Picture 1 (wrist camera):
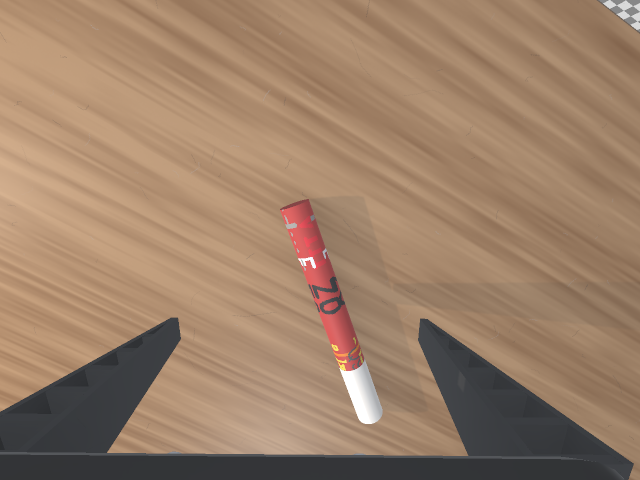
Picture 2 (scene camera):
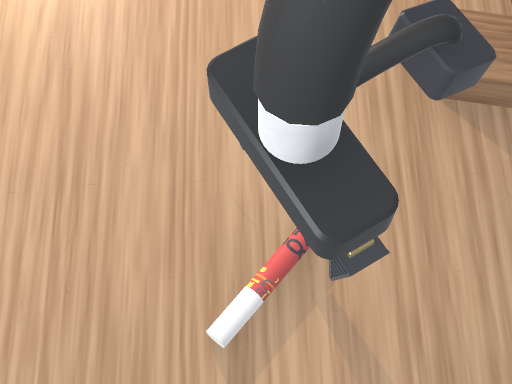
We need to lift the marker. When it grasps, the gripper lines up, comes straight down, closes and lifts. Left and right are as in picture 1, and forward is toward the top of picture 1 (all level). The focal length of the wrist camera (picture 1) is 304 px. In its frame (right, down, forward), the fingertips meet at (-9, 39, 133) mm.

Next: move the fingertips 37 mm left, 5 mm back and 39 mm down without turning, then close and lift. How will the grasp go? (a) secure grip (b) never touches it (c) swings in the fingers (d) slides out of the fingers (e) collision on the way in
e

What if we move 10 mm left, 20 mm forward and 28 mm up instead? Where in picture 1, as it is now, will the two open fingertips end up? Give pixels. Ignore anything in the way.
(104, 320) and (420, 322)

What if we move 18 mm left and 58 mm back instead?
(156, 433) and (371, 434)

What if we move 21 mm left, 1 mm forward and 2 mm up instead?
(129, 328) and (372, 329)
